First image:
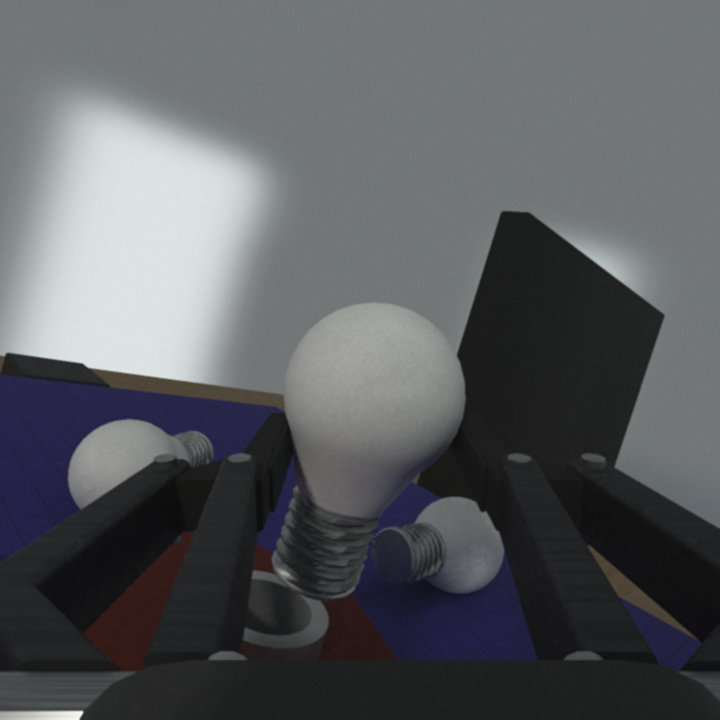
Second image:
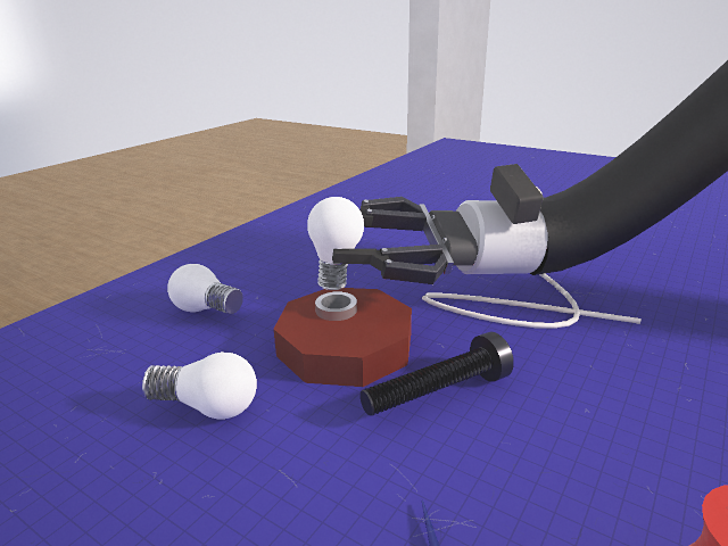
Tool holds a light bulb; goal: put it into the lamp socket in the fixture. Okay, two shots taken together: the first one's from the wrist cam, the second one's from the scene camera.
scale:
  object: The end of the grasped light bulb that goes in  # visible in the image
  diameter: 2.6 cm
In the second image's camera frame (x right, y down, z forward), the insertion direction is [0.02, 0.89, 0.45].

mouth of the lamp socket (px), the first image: (266, 605)
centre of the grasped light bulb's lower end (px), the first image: (313, 573)
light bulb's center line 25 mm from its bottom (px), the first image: (339, 495)
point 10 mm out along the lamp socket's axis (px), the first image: (276, 572)
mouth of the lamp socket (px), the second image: (336, 301)
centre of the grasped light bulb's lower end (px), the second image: (331, 284)
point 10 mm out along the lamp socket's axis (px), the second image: (335, 291)
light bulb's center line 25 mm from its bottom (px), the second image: (333, 258)
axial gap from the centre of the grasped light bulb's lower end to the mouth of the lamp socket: 12.1 mm
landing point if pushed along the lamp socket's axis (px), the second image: (332, 296)
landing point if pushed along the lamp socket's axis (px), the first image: (302, 612)

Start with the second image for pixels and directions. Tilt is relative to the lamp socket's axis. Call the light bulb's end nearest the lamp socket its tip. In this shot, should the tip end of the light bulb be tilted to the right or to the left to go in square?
It should be tilted to the right.

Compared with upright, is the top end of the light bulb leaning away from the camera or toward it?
away

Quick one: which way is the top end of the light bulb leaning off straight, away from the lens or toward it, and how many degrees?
Away from the lens, 2.1°

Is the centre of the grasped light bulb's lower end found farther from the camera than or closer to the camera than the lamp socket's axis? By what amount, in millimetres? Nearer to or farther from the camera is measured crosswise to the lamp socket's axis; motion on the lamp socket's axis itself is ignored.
10.0 mm farther

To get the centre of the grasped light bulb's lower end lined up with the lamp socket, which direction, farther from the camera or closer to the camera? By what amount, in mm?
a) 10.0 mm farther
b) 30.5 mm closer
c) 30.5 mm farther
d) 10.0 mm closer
d
